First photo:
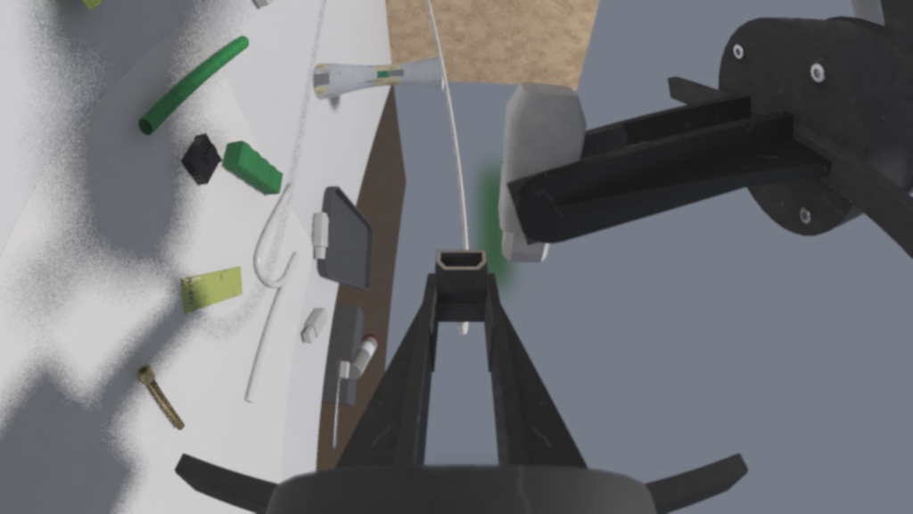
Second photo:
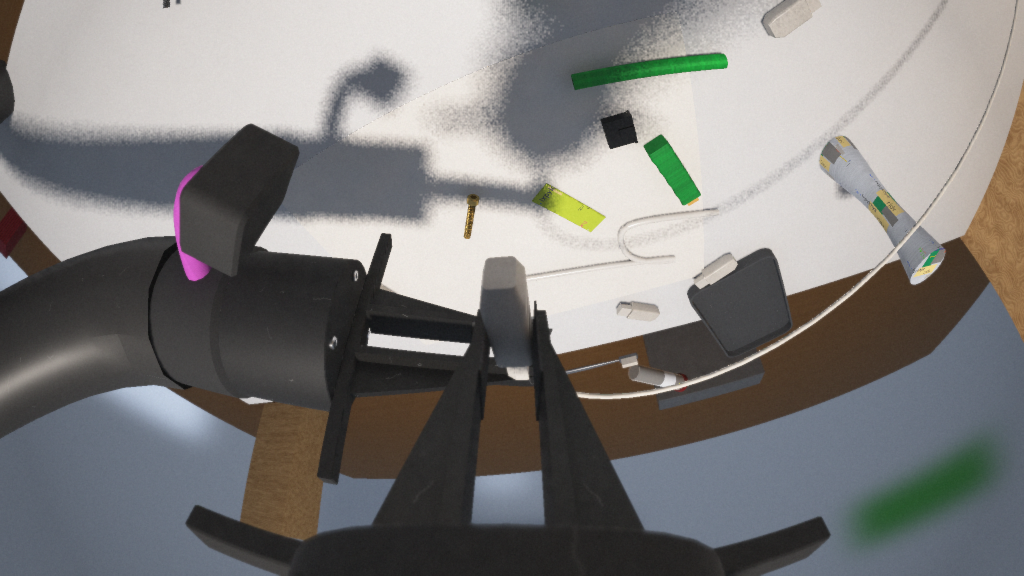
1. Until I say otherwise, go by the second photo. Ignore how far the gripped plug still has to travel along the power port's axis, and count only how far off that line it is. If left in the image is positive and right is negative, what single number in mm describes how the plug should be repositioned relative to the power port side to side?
-4.0 mm

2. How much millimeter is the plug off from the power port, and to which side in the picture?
4.0 mm to the left

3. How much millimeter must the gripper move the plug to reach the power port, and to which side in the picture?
4.0 mm to the right

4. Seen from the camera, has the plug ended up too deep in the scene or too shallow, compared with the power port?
Too shallow

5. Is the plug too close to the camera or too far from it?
Too close

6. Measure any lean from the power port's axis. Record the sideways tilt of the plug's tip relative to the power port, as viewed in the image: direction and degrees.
Right, 8°

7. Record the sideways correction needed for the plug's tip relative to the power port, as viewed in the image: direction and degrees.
Left, 8°

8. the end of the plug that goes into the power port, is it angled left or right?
right
